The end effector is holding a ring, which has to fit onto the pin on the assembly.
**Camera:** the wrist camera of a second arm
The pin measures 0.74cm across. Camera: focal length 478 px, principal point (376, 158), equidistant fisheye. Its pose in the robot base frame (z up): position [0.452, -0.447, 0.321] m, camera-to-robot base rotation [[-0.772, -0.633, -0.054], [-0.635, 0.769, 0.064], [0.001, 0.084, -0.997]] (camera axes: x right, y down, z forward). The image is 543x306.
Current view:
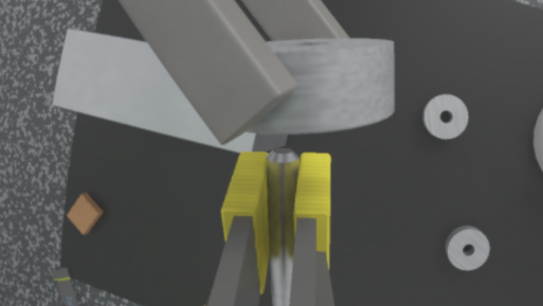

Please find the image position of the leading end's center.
(305, 112)
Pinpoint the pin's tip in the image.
(282, 150)
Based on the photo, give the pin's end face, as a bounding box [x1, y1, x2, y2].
[272, 148, 292, 153]
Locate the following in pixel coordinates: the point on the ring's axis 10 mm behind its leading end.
(302, 51)
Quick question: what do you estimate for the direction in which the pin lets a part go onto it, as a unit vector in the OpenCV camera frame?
[-0.05, 0.95, 0.31]
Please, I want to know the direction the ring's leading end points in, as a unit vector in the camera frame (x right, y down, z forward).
[0.01, 0.95, 0.30]
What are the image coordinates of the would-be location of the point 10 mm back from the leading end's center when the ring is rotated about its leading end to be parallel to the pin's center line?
(306, 51)
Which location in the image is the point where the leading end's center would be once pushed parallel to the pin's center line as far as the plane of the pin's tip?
(304, 193)
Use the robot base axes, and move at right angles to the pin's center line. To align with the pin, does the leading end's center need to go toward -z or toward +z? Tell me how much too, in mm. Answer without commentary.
23.2 mm -z
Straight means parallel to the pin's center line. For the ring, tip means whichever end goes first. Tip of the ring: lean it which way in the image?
Left
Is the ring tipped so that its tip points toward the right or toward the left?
Its tip points toward the right.
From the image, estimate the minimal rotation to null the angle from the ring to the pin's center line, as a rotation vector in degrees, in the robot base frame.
[0, -1, -4]
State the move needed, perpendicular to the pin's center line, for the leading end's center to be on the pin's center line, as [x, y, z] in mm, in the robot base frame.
[10.2, 0.8, -23.2]
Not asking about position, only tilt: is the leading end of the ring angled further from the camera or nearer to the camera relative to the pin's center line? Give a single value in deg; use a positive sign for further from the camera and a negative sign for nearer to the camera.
-1.0
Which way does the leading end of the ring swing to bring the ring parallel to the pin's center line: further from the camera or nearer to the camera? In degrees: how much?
1.0 degrees further
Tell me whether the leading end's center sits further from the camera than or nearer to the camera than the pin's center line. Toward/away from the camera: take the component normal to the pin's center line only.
Nearer
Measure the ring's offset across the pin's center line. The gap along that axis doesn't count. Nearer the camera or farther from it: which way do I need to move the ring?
Farther from it.
